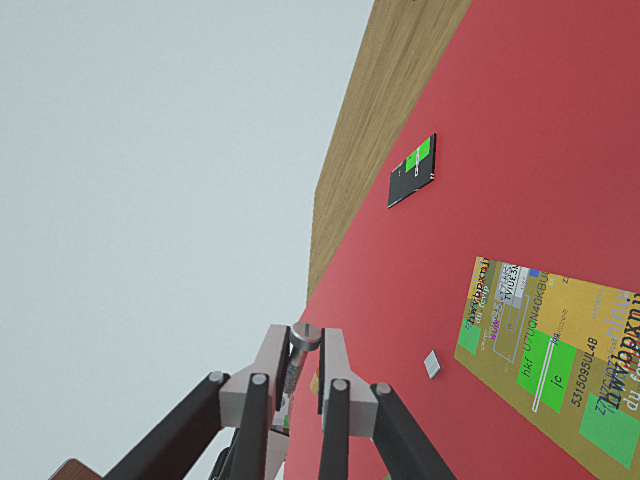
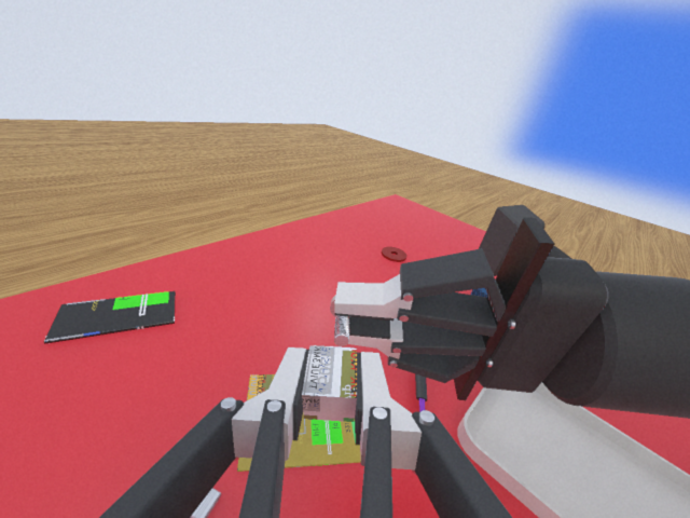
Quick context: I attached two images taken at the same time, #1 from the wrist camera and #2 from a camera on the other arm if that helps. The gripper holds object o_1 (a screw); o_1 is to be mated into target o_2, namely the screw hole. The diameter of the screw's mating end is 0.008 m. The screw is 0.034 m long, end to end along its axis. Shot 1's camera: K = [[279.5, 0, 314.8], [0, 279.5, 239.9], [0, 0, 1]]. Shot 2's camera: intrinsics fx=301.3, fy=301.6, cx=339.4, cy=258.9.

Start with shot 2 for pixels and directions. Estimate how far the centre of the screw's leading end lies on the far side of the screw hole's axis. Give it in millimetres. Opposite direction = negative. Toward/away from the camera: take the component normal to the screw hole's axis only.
4.8
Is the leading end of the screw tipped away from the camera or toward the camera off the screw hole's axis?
toward
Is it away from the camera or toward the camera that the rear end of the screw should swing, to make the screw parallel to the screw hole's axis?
toward
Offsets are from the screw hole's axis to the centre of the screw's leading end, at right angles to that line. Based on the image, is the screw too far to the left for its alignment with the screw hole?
No
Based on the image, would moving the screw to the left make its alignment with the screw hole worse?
No
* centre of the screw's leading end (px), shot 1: [287, 388]
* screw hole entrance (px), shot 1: [276, 401]
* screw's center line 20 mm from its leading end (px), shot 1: [298, 354]
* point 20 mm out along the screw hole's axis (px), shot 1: [279, 369]
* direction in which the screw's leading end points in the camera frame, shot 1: [-0.30, 0.92, 0.24]
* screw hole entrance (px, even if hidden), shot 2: [329, 356]
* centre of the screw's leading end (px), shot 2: [341, 340]
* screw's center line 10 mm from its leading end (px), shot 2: [342, 328]
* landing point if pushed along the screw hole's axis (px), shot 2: [340, 363]
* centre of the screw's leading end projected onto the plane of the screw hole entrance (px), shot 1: [284, 410]
